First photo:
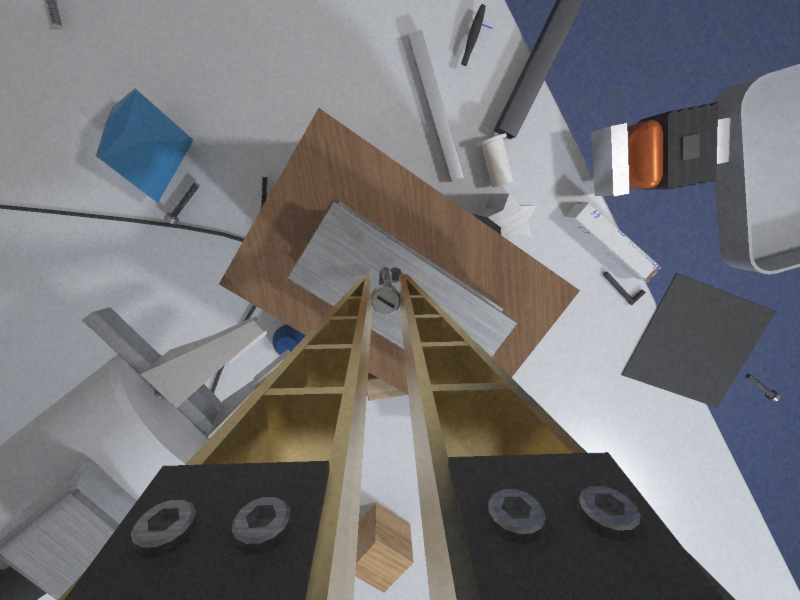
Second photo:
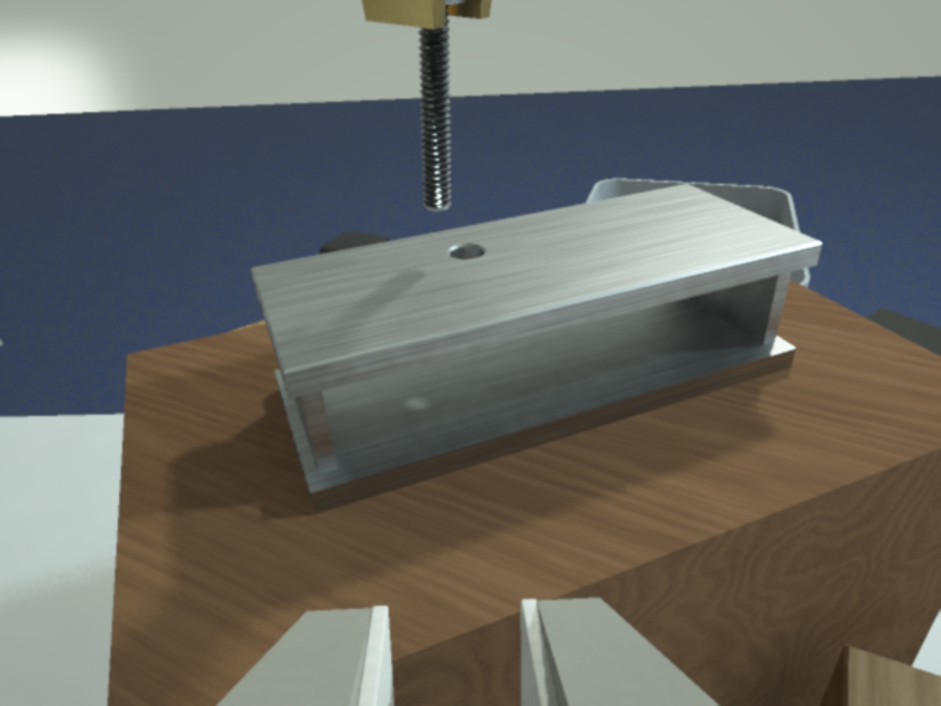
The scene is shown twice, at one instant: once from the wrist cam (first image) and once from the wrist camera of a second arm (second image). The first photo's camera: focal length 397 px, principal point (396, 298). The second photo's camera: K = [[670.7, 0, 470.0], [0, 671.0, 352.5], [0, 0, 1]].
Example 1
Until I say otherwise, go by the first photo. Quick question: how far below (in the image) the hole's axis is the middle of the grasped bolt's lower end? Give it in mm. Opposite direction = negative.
-3.1
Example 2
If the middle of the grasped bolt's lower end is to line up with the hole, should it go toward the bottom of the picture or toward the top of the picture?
down
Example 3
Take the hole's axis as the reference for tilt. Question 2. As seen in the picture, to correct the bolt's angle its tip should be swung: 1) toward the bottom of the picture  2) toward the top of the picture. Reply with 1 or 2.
1
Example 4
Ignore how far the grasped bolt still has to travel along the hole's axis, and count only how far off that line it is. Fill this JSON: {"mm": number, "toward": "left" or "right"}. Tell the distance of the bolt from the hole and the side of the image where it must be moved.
{"mm": 4.0, "toward": "right"}
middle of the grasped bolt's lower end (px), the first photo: (385, 272)
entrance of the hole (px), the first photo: (394, 275)
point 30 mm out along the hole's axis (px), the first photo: (396, 291)
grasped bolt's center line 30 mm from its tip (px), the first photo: (385, 295)
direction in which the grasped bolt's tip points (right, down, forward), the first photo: [-0.03, -0.32, 0.95]
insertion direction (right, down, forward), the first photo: [-0.03, -0.25, 0.97]
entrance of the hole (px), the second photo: (466, 251)
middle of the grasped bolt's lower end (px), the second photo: (437, 206)
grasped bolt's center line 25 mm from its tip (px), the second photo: (434, 52)
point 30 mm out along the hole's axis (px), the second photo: (458, 78)
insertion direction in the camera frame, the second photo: [0.04, 0.85, 0.53]
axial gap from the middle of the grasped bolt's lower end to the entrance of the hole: 9.4 mm
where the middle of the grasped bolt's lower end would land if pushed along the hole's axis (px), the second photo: (440, 255)
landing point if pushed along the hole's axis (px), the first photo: (385, 268)
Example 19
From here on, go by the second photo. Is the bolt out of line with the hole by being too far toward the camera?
Yes
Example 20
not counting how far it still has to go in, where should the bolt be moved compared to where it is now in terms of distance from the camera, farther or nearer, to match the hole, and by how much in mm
farther, 1.4 mm
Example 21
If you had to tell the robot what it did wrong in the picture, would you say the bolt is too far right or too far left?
I'd say it's too far left.
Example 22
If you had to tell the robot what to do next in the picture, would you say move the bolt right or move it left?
I'd say move it right.
